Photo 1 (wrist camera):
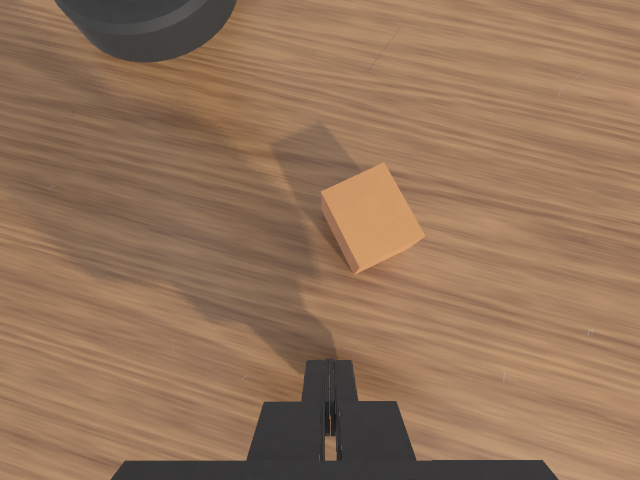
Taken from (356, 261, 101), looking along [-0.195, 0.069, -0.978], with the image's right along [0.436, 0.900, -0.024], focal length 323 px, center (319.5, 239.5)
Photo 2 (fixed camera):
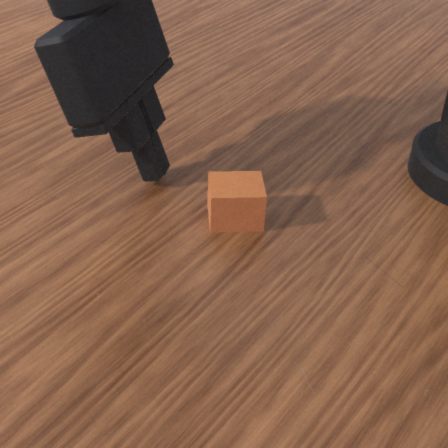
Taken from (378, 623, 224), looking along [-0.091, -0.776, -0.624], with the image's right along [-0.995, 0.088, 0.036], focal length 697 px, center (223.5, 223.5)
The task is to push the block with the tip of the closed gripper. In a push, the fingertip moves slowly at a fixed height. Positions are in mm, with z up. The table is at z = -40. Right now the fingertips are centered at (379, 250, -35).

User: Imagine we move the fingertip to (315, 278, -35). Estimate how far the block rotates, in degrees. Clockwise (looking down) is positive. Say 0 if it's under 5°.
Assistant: 18

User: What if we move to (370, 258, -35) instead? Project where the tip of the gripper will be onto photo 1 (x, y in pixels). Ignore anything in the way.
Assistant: (337, 341)
